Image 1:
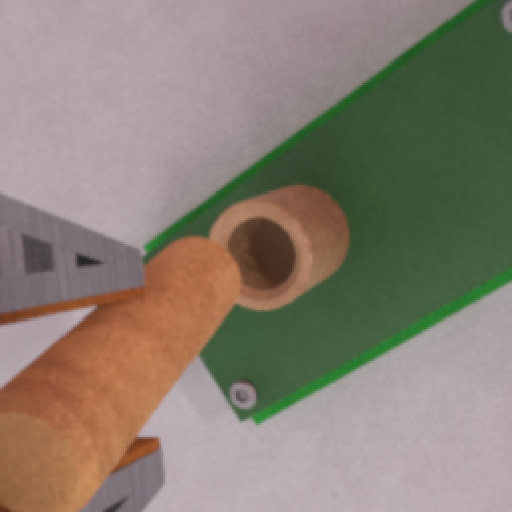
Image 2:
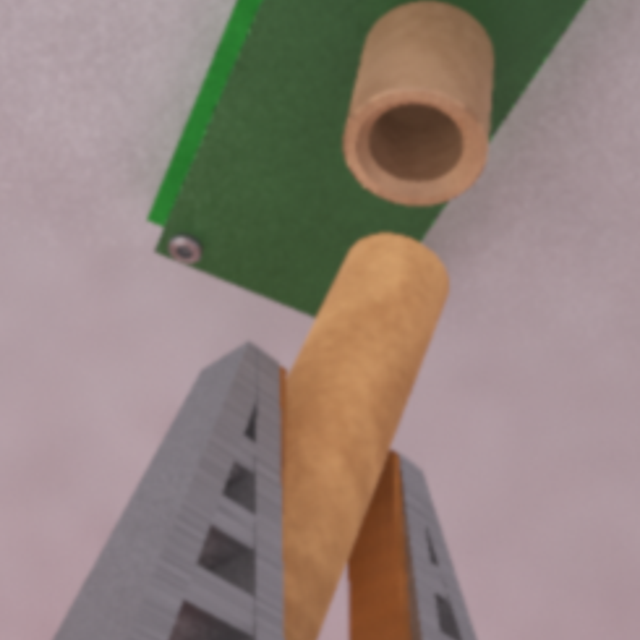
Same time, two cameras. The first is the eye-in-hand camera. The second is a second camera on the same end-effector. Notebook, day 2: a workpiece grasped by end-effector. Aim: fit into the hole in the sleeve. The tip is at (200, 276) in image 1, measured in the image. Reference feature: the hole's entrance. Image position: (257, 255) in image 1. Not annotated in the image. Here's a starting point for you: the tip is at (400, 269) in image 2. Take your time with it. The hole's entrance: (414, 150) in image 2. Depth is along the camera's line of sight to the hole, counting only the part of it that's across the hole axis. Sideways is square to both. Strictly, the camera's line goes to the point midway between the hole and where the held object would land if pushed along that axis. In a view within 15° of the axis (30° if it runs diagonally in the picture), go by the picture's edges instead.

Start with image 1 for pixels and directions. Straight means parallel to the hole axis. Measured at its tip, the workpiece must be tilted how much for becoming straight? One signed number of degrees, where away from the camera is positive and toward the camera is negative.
-5°
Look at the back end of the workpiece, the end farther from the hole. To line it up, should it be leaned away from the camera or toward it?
Away
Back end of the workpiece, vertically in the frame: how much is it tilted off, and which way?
9°, down
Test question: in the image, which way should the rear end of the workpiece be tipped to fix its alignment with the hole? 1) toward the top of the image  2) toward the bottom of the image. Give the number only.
1
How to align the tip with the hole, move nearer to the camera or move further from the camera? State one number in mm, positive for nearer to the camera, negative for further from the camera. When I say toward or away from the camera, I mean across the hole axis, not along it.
-0.8
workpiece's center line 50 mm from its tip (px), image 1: (56, 430)
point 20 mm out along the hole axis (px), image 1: (211, 277)
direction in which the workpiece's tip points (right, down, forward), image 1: [0.23, -0.29, 0.93]
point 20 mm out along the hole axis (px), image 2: (401, 239)
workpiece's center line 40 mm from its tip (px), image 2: (294, 511)
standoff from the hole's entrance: 24.8 mm
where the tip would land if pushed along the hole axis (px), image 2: (416, 157)
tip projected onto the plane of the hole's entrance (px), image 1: (258, 249)
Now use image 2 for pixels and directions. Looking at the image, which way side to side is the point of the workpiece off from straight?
Right
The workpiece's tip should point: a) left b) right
a
